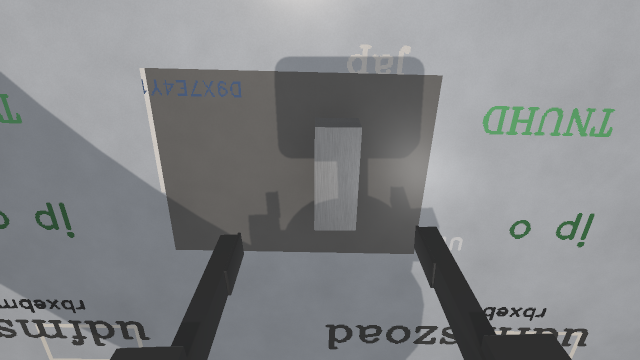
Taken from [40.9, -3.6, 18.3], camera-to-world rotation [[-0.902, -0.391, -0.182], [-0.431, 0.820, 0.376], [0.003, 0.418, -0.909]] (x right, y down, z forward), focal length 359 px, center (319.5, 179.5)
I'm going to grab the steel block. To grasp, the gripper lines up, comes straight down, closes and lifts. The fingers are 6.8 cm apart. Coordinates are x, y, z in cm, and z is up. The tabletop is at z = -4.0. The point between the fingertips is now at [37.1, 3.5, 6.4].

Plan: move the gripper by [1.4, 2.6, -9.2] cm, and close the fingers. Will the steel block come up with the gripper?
No.

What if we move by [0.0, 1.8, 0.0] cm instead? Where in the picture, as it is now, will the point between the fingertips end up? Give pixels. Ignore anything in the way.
[309, 272]

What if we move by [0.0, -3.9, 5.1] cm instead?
[409, 238]
